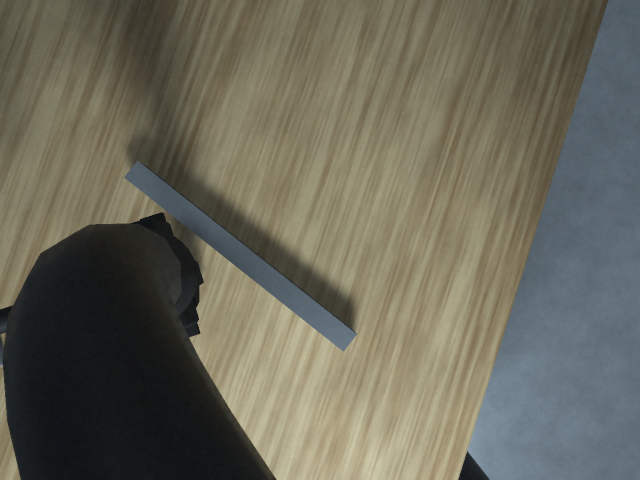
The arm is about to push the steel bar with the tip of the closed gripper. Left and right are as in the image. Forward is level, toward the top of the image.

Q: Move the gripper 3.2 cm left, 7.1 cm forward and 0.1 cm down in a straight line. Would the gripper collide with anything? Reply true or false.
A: true
